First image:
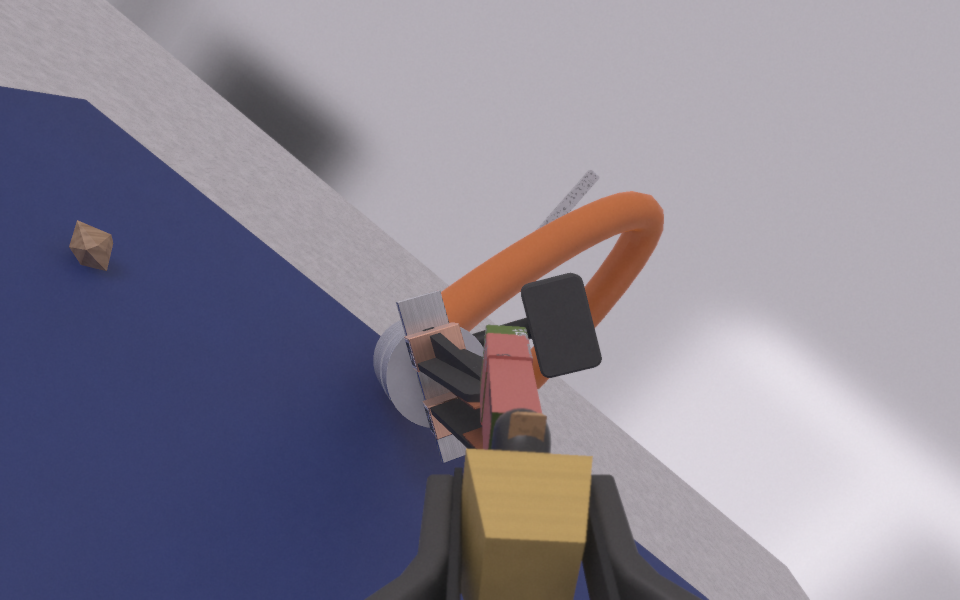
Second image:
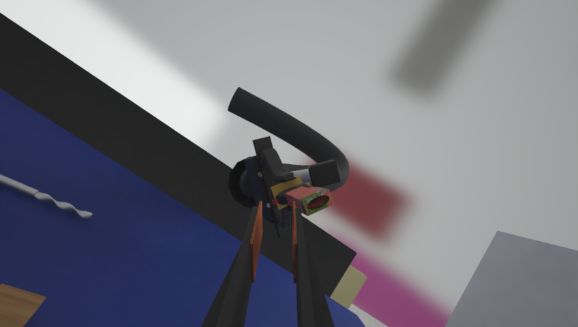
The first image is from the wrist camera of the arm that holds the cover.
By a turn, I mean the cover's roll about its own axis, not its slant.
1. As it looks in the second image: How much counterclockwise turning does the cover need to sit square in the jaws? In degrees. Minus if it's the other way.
-5

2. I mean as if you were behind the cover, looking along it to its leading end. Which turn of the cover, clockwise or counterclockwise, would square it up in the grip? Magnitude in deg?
Counterclockwise, 5°

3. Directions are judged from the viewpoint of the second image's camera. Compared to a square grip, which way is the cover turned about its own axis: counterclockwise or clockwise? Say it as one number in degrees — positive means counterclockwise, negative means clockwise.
5
